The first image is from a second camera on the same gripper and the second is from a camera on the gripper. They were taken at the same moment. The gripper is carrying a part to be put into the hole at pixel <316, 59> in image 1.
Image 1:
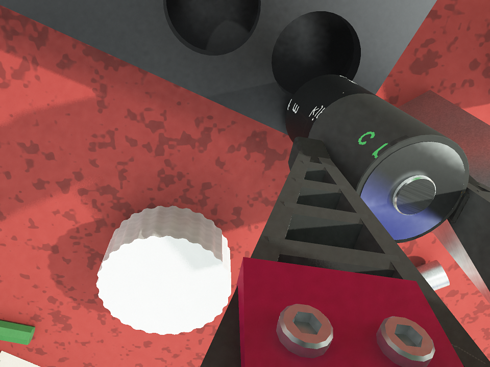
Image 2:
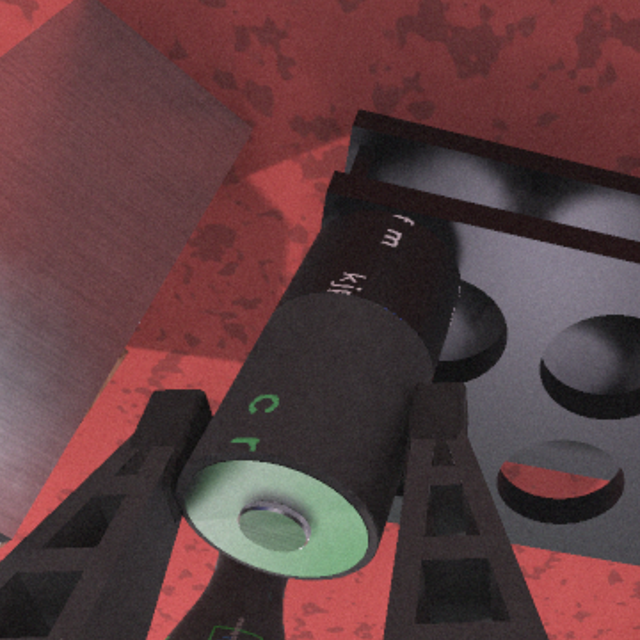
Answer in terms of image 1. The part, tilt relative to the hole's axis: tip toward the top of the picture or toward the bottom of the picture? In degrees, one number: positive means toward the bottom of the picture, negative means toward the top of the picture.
0

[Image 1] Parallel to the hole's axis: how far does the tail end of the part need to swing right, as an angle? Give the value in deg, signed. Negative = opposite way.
-8

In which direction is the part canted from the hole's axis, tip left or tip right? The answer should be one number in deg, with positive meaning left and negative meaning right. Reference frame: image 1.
8

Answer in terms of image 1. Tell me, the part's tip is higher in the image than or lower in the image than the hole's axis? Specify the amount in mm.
Lower, 16.7 mm

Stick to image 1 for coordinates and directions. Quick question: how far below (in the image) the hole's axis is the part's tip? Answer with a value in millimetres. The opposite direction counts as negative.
16.7

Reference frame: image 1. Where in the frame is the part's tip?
[324, 115]

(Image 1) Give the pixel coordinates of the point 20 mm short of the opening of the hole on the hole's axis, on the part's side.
[333, 76]

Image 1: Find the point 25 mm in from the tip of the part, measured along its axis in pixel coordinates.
[359, 146]

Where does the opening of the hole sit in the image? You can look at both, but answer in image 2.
[433, 332]

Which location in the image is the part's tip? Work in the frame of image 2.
[386, 272]

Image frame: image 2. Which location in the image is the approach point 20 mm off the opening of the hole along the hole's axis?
[420, 413]

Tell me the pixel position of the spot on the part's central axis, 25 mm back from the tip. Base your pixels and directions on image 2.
[339, 377]

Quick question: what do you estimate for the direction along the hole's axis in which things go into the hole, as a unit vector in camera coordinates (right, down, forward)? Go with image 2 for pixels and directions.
[0.01, -0.58, 0.81]

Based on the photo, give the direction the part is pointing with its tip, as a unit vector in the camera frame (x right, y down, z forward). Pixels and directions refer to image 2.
[0.14, -0.60, 0.79]

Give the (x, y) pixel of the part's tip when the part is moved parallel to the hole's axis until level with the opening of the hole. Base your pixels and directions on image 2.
[388, 263]

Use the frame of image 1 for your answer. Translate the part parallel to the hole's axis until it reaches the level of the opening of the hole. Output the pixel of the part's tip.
[322, 112]
